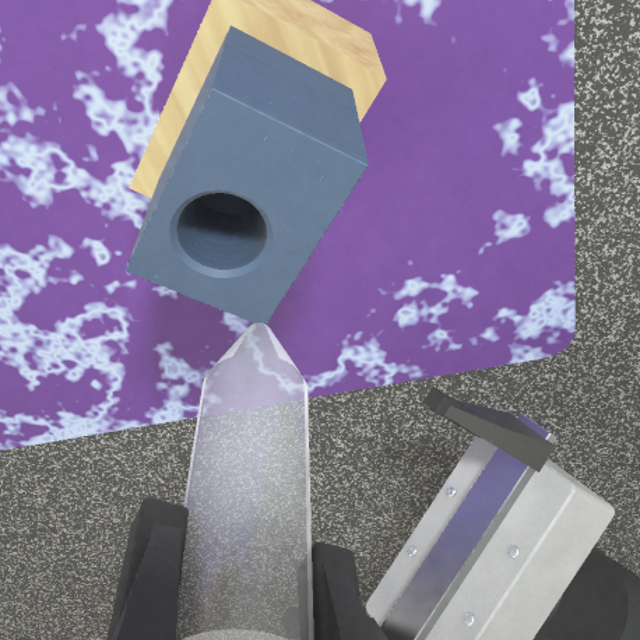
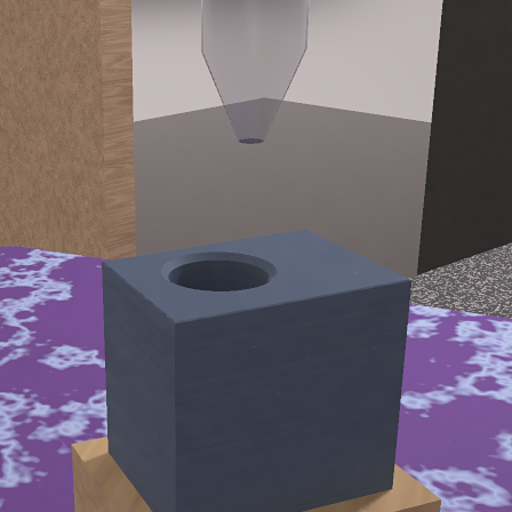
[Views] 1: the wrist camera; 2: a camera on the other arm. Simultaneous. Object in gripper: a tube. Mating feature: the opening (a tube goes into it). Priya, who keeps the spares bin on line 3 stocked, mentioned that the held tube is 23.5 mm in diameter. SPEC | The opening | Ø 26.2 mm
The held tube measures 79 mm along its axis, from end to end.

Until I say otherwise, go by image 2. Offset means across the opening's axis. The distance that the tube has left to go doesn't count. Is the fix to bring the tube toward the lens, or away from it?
Away from the lens, 11.2 mm.
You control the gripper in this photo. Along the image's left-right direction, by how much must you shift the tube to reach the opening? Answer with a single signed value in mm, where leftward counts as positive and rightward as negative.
+7.3 mm
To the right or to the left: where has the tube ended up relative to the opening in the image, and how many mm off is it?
To the right, 7.3 mm
